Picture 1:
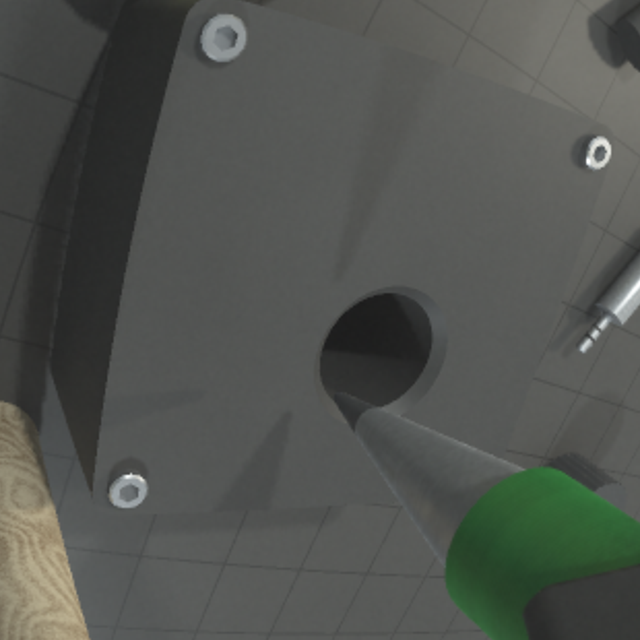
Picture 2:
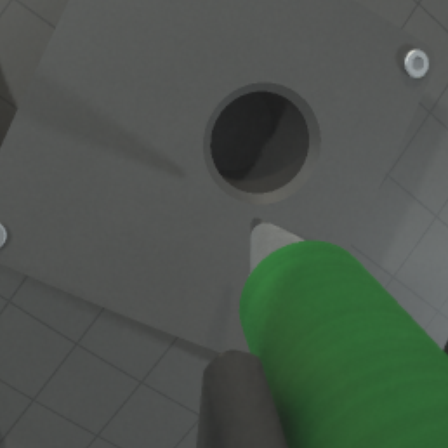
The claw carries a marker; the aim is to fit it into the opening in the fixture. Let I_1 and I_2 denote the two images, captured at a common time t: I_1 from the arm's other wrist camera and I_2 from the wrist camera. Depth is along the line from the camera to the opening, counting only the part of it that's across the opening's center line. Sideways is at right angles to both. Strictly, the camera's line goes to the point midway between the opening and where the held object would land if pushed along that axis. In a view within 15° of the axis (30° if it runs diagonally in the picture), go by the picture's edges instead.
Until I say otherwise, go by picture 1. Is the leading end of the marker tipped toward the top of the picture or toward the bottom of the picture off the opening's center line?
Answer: down
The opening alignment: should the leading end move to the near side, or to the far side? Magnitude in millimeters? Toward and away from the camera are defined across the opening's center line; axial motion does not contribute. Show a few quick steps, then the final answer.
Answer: Picture 1: leading end at (338, 397), opening at (383, 358)
Picture 2: leading end at (255, 221), opening at (263, 144)
Let g be the gap along the axis, d the offset away from picture 1's camera, and s the offset downward in picture 1
s ≈ 9.4 mm
In picture 1 it looks -1.4 mm out along the axis: 0.65 g + 0.76 d - 0.04 s = -1.4
In picture 2 it looks 14.4 mm across the axis (down is positive): -0.85 d + 0.53 s = 14.4
Solving: g = 11.4 mm, d = -11.1 mm
So: far side, 11.1 mm
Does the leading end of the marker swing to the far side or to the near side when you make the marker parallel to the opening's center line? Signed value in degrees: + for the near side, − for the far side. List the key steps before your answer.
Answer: Leading end at (338, 397)
30 mm back along its center line: (447, 487)
If it were straight, that would be at (450, 508)
The difference has a component of 15.2 px to the near side
At about 5.23 px/mm, that's 15.2 / 5.23 = 2.9 mm
Its tail end leans asin(2.9 / 30) = 6° that way, so its leading end points to the far side
So: 6
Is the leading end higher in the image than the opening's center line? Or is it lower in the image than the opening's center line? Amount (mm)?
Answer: lower, 9.4 mm
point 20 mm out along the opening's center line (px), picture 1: (448, 413)
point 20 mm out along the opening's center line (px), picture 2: (293, 159)
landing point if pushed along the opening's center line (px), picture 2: (241, 208)
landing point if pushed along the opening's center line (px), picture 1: (306, 365)
